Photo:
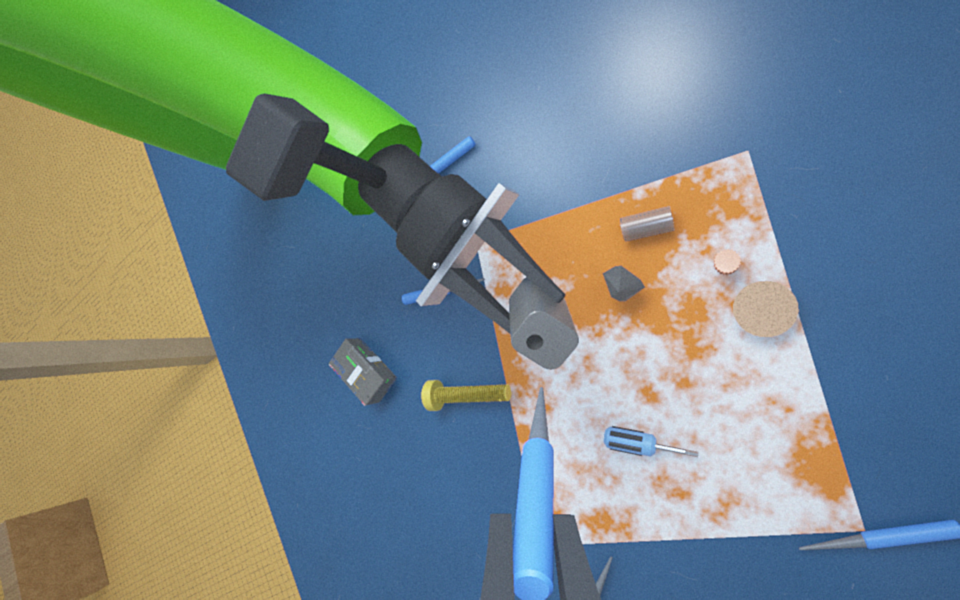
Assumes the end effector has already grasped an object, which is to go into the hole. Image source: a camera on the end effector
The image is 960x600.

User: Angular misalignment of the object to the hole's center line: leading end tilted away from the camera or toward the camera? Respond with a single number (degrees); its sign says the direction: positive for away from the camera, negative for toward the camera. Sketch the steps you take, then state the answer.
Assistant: If it were straight, the object would be seen about 32° from end-on
It's seen about 31° from end-on
Its tail end leans 32 - 31 = 1° toward the camera, so its leading end points away from the camera
Answer: +1

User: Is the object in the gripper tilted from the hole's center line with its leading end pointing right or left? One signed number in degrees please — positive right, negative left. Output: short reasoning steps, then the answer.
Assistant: Leading end at (541, 388)
50 mm back along its center line: (537, 464)
If it were straight, that would be at (553, 466)
The difference has a component of 16.0 px left
At about 2.91 px/mm, that's 16.0 / 2.91 = 5.5 mm
Its tail end leans asin(5.5 / 50) = 6° that way, so its leading end points right
Answer: +6

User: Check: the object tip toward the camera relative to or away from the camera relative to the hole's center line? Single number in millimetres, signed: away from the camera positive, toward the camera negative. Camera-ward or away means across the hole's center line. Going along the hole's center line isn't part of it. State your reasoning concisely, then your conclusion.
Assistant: Leading end at (541, 388), hole at (534, 342)
Gap along the axis ≈ 52.9 mm
Pushed straight in, it lands at (533, 336)
Its miss has a component of 5.7 px toward the camera
Scale that way ≈ 1.66 px/mm
Offset = 5.7 / 1.66 = 3.4 mm
Answer: -3.4
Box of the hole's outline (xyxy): [526, 334, 543, 350]
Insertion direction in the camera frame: [0.03, -0.36, 0.93]
